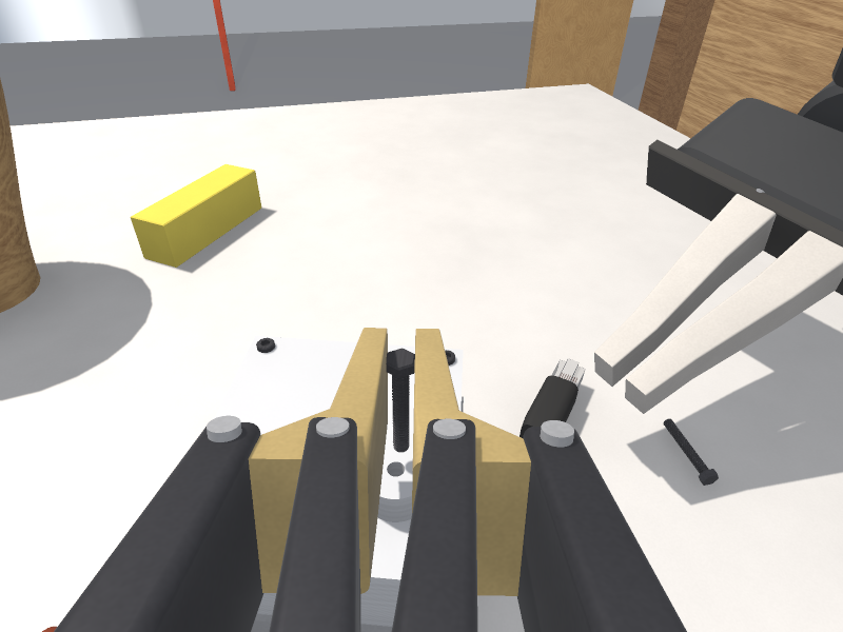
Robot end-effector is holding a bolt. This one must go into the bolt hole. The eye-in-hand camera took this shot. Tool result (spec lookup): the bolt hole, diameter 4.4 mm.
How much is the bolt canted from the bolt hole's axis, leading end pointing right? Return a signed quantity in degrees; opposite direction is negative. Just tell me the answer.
0

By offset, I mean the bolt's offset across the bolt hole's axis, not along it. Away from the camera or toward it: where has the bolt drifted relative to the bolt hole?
Away from it

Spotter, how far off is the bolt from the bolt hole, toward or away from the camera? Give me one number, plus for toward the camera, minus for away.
-2.4 mm

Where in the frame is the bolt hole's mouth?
(395, 469)

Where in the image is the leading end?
(401, 446)

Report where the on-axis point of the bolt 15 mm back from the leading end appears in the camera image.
(400, 404)

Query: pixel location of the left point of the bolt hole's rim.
(386, 469)

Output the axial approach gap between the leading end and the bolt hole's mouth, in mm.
5.6

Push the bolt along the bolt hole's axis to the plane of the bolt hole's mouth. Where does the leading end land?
(401, 461)

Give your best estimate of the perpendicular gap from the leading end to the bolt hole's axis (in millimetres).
2.8
